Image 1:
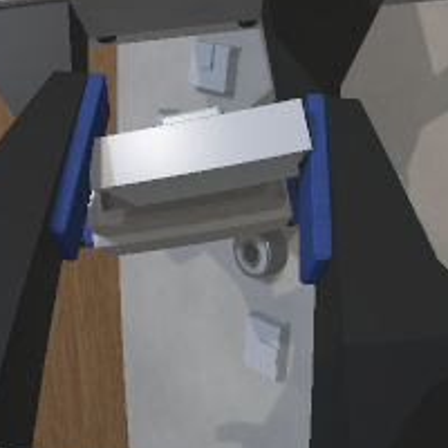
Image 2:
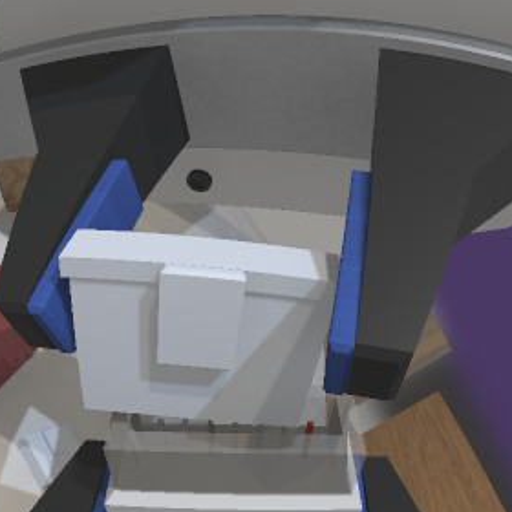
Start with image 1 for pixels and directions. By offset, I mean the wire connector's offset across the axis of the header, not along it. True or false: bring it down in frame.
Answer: True
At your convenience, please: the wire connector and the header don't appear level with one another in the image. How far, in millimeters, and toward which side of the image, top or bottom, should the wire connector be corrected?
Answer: Toward the bottom, 1 mm
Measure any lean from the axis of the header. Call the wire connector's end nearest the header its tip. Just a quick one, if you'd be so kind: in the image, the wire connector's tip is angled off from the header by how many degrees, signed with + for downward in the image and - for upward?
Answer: -3°
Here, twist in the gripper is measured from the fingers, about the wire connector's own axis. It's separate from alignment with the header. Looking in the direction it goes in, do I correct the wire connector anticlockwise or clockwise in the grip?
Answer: clockwise
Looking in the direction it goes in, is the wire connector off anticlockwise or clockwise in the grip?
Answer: anticlockwise
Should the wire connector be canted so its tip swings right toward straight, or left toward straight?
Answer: Left
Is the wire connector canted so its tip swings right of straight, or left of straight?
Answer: Right
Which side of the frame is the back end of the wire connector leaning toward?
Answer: Left
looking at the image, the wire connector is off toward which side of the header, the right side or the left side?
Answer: the right side
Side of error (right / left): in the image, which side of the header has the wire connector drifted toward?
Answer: Right
